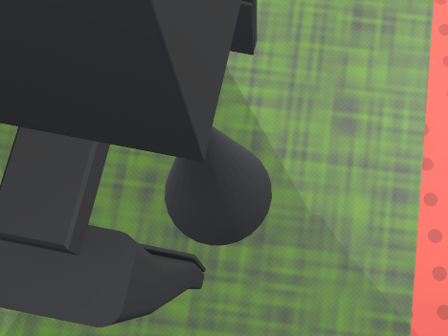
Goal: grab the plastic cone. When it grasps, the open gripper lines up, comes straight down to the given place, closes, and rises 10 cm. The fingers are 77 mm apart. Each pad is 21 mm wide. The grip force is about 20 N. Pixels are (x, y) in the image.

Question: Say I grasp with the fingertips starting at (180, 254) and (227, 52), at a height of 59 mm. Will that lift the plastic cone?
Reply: Yes
